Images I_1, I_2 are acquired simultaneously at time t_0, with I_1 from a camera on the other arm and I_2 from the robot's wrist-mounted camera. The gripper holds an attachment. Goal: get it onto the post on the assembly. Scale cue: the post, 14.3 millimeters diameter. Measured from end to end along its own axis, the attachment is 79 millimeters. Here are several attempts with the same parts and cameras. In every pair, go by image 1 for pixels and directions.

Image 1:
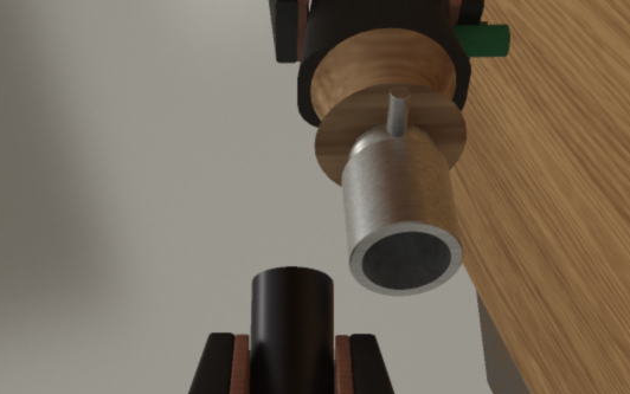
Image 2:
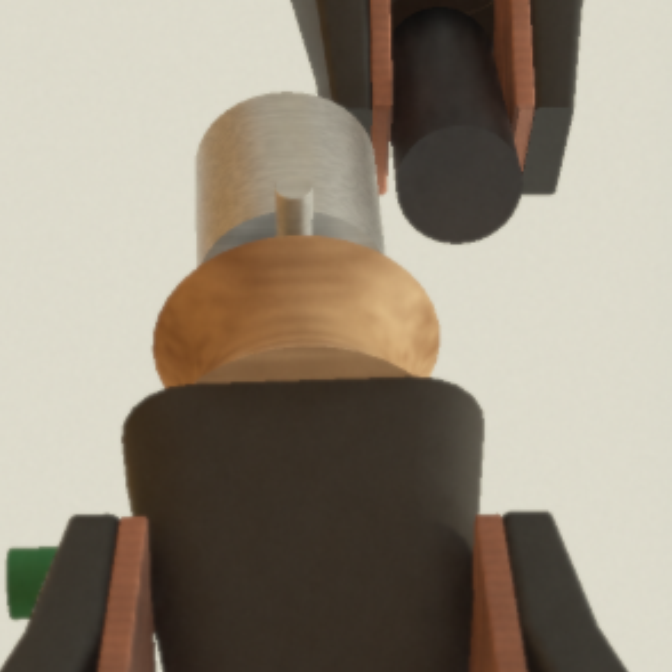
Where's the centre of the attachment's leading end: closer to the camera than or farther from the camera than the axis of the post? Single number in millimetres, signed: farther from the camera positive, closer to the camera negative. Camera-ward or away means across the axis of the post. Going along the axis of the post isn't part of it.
-2.5
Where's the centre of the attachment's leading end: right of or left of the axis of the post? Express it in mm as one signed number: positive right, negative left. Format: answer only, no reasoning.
19.8
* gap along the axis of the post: 2.7 mm

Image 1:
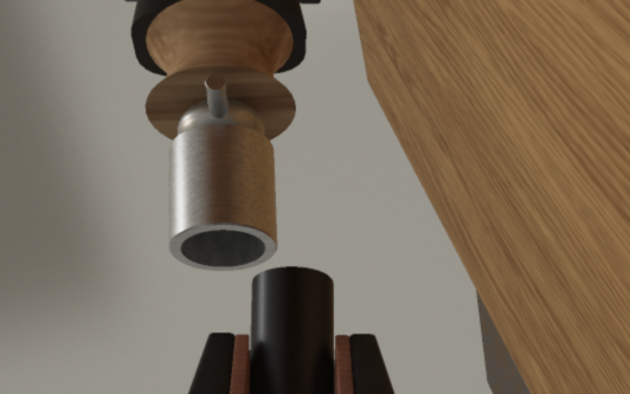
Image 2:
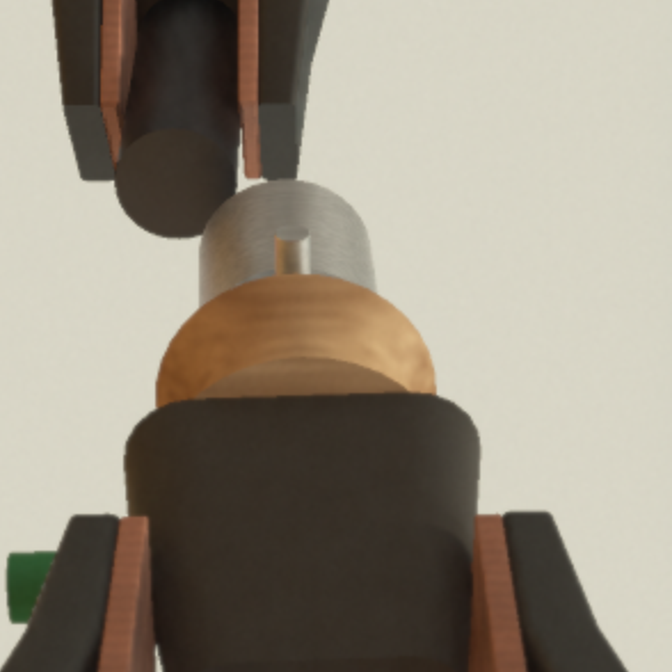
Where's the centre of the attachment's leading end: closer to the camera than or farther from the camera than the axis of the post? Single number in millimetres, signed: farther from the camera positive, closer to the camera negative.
5.1
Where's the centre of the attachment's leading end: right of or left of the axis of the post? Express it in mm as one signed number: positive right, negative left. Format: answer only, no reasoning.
-12.5
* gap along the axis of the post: 8.8 mm

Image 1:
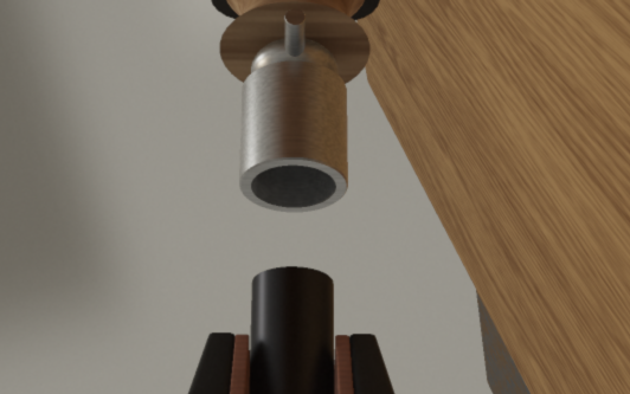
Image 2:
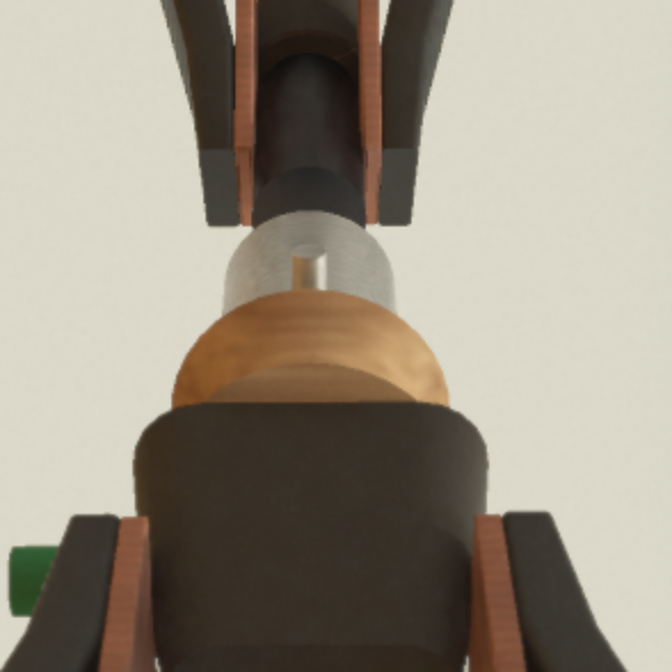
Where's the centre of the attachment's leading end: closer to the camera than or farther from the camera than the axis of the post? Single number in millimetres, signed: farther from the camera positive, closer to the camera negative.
0.0
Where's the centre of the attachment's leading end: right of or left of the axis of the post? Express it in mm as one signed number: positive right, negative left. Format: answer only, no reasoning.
0.0
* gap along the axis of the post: 19.2 mm

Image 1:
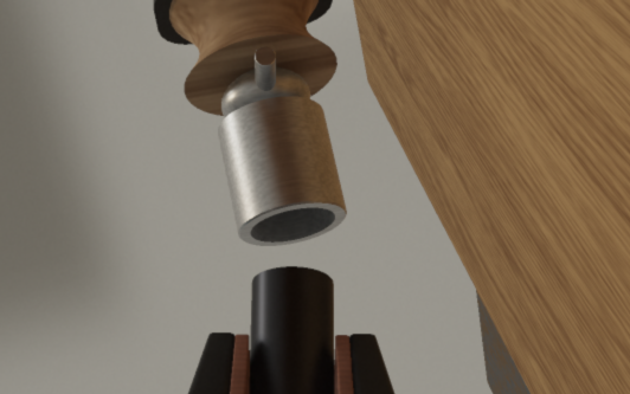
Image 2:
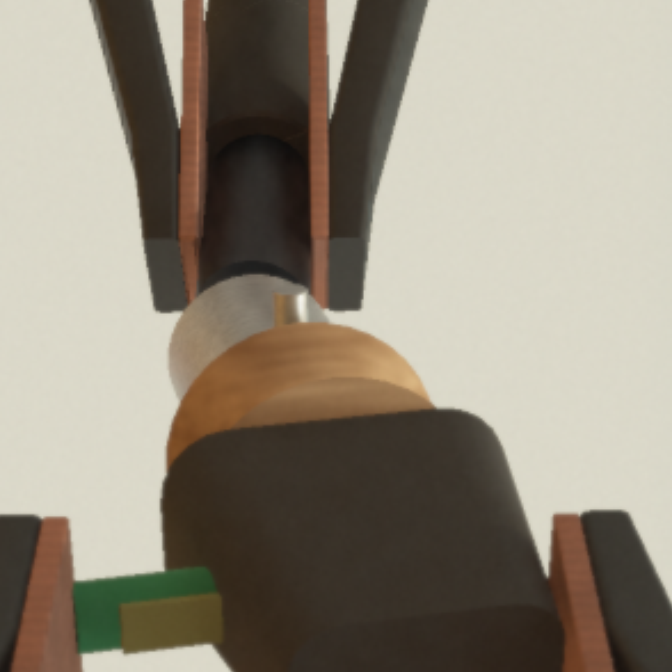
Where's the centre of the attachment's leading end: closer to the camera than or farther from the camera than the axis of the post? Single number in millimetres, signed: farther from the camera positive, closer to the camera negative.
-0.3
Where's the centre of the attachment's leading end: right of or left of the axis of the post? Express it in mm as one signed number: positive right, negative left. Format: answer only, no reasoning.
0.0
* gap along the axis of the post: 11.2 mm

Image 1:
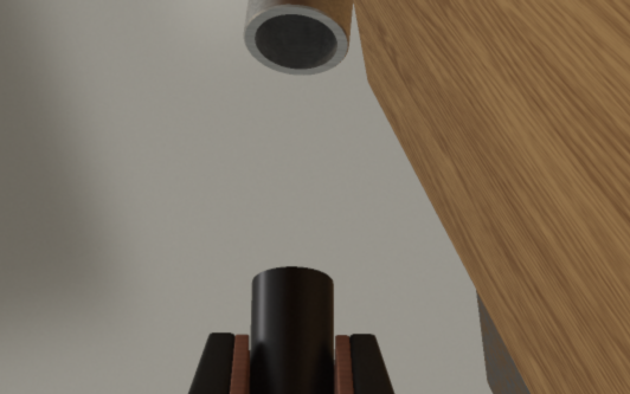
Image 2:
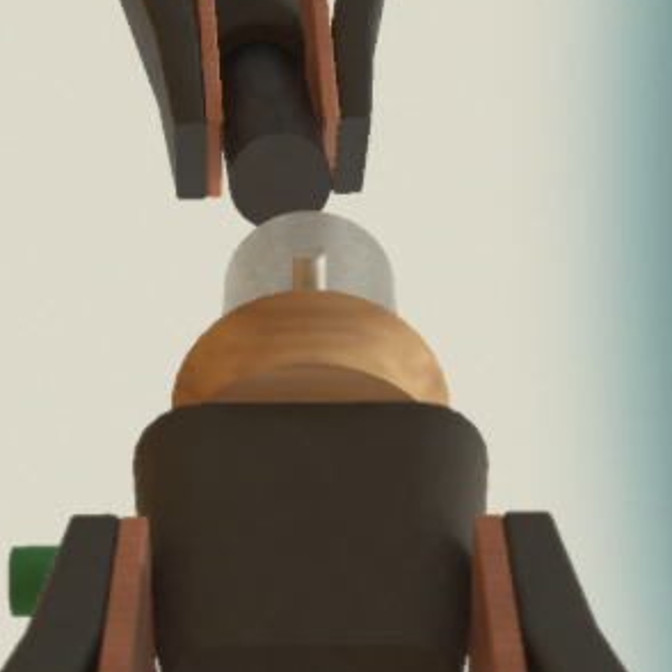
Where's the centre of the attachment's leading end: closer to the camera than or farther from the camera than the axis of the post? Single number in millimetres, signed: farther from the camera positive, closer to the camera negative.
-5.2
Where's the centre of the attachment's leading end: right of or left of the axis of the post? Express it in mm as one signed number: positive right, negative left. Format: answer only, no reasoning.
0.2
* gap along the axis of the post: 46.7 mm
